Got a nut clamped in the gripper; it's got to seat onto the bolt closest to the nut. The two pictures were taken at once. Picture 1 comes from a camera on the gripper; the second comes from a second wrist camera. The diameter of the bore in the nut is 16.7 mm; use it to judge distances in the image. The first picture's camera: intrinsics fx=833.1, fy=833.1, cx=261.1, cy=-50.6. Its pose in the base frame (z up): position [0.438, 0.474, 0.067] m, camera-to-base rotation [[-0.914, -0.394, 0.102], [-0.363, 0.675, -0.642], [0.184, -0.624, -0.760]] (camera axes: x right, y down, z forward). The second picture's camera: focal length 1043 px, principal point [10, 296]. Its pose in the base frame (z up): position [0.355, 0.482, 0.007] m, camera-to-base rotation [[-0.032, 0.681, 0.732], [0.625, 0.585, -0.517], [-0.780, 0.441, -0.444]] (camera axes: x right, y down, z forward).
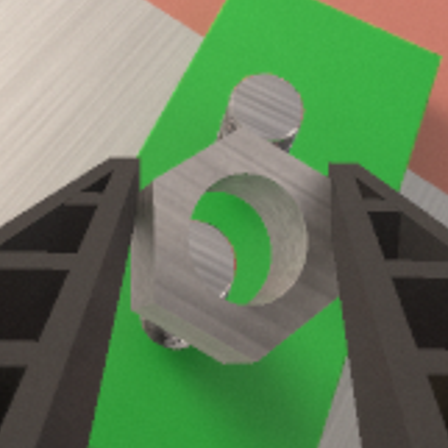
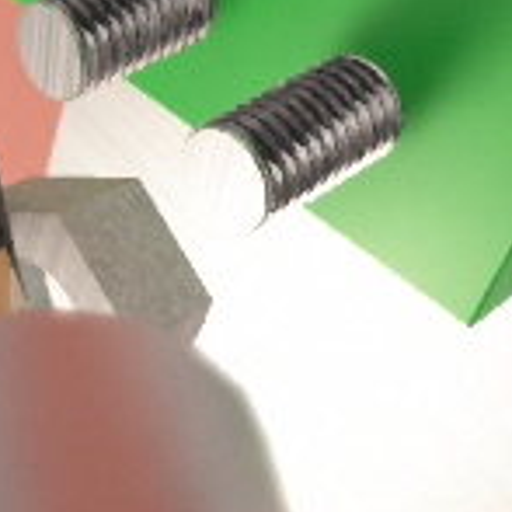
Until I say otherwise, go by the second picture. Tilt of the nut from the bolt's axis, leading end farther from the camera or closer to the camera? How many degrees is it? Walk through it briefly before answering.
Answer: If it were straight, the nut would be seen about 59° from end-on
It's seen about 44° from end-on
Its rear end leans 59 - 44 = 15° closer to the camera, so its leading end points farther from the camera
So: 15° farther

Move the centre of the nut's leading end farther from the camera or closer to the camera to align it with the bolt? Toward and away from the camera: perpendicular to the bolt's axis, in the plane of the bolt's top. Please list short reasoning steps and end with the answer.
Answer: The second picture: leading end at [102, 287], bolt at [221, 182]
The first picture: leading end at [217, 250], bolt at [193, 261]
Let g be the gap along the axis, d the offset away from the second picture's camera, and s the offset downward in the second picture
s ≈ 3.7 mm
In the second picture it looks 16.9 mm out along the axis: 0.77 g + 0.63 d - 0.01 s = 16.9
In the first picture it looks 2.8 mm across the axis (right is positive): -0.78 d - 0.62 s = 2.8
Solving: g = 27.3 mm, d = -6.5 mm
So: Farther

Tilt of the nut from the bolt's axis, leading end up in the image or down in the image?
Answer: Down
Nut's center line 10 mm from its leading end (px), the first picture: [240, 241]
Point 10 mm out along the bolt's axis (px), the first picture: [200, 241]
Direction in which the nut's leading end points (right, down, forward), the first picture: [-0.35, 0.43, 0.83]
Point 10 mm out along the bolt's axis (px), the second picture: [166, 213]
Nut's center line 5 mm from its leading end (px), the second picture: [74, 302]
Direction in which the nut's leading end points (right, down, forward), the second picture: [0.67, -0.34, 0.66]
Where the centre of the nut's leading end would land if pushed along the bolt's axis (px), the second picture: [266, 190]
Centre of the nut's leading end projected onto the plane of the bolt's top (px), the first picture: [194, 306]
